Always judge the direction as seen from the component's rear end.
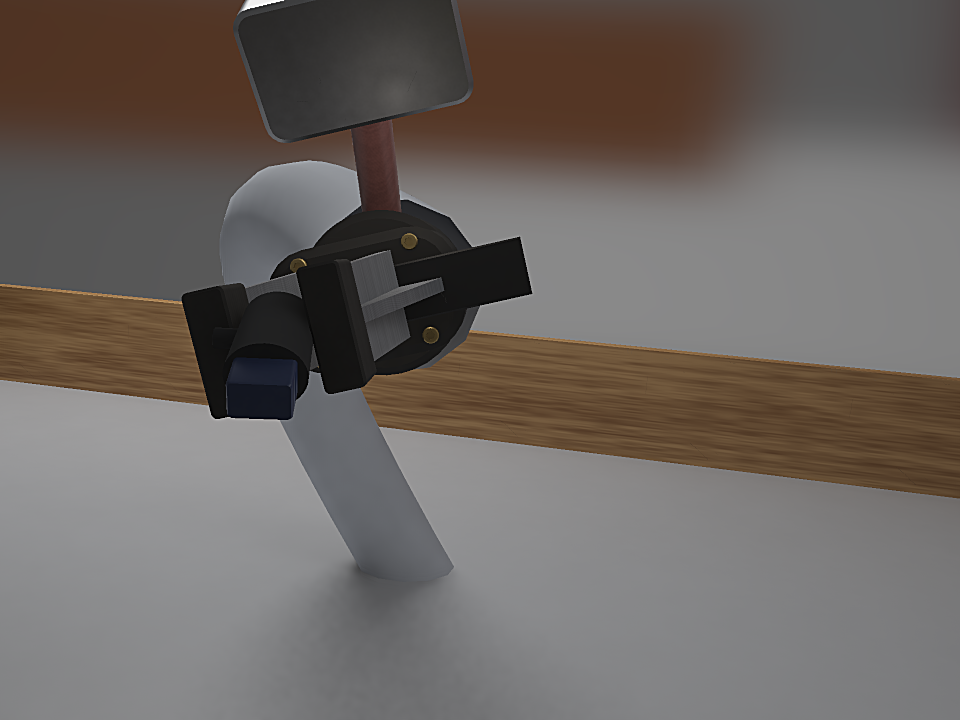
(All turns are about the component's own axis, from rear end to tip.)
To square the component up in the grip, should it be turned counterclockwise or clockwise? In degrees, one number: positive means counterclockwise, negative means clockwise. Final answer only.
-17

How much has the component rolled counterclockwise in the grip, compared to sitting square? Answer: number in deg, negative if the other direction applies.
17

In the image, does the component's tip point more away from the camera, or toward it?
toward
